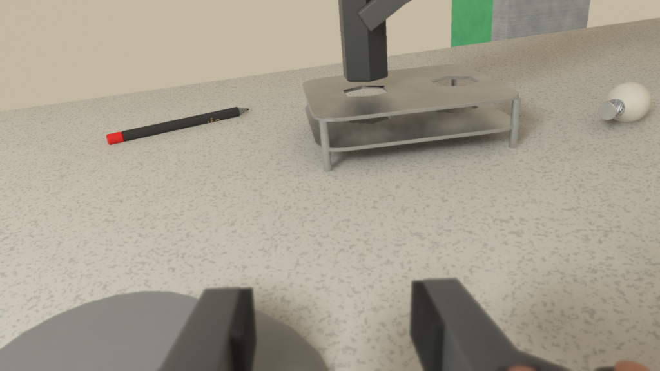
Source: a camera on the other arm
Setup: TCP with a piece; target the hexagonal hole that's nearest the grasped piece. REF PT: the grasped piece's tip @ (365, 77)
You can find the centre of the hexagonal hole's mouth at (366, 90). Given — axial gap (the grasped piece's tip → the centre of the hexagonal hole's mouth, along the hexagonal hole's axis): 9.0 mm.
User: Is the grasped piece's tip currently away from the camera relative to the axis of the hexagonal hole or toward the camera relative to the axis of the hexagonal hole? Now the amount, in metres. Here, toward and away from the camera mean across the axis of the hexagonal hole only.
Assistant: Unclear from this view: probably between 0.0090 m toward and 0.0040 m away. I'd look again from closer, or from another side.
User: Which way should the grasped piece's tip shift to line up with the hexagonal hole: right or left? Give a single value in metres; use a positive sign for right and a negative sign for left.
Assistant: 0.0000
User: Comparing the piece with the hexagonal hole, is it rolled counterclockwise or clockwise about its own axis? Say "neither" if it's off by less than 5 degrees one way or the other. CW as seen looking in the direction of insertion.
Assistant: neither
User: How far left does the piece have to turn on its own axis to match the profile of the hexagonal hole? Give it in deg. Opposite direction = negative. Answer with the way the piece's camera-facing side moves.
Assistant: 0
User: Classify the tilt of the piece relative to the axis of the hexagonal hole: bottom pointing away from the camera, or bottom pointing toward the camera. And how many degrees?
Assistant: Toward, 1 degree
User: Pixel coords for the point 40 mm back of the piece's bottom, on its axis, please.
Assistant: (362, 15)
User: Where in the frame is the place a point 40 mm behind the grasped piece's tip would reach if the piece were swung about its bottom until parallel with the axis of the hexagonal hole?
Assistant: (362, 15)
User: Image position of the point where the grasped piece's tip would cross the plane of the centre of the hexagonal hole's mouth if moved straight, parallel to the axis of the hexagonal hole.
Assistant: (366, 90)
